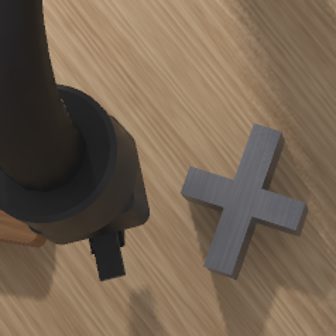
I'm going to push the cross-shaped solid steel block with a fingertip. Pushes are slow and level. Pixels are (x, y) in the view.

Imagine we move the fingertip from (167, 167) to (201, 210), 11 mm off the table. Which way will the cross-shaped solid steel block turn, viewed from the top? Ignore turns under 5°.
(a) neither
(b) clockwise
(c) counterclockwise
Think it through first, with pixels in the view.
In the view, it goes mostly down.
The center of mass is at (245, 201).
The push's line passes left of the center of mass.
Pushing down, left of the center of mass, turns it counterclockwise.
Answer: c
